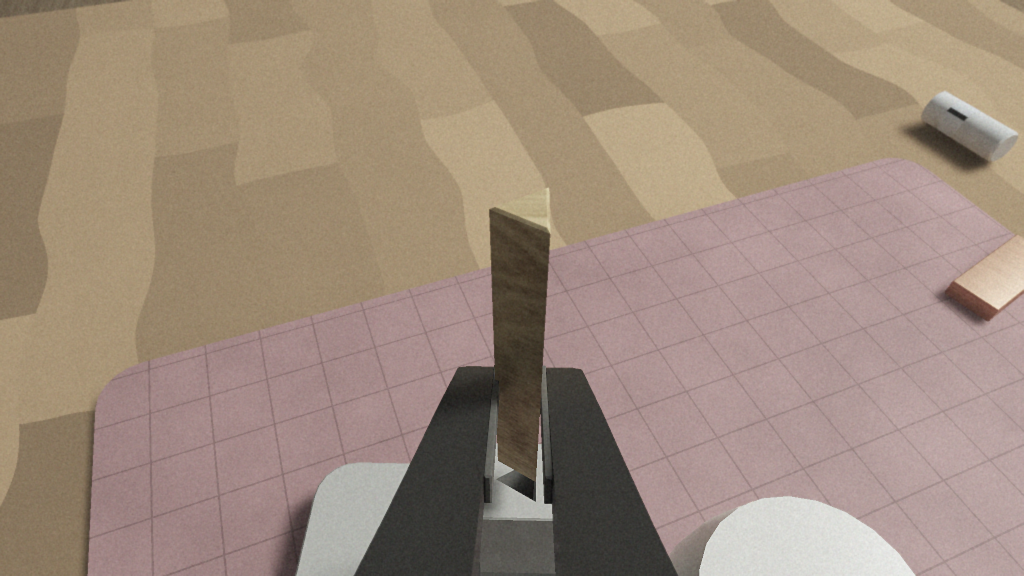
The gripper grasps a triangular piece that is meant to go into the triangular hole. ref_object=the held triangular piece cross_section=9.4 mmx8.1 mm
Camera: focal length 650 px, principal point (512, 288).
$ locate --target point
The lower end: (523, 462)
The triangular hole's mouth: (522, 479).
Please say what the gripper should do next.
It's lined up and straight, so push it straight in.
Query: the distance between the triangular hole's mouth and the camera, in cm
15.2 cm
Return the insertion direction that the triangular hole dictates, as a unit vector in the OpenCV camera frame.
[0.00, 0.67, 0.74]
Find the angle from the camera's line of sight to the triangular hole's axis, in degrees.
26 deg
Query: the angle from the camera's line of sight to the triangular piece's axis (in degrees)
27 deg
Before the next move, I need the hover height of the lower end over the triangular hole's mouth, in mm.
8.3 mm
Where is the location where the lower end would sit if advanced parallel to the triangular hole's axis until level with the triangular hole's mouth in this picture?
(522, 479)
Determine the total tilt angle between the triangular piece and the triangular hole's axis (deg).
0 deg
